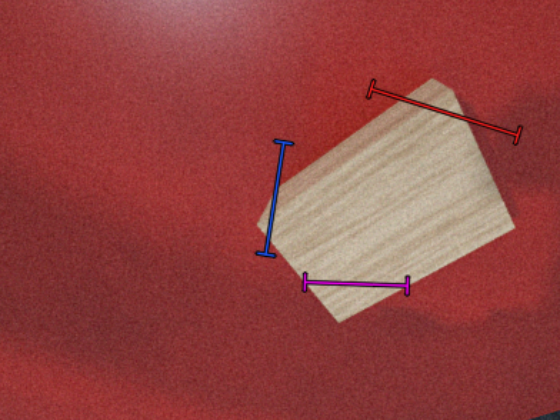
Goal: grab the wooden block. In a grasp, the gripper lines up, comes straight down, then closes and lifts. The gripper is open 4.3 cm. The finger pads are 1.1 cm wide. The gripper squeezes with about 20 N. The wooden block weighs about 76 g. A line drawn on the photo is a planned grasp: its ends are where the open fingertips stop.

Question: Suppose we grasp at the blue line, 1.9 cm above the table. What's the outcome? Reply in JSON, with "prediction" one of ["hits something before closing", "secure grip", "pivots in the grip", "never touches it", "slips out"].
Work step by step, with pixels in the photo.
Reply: Open fingertips: (265, 254) and (283, 142)
Way in: clear.
The fingers overlap it by 1.9 cm from their tips.
They meet a corner or a slope.
That's too steep for friction to hold.
Answer: {"prediction": "slips out"}
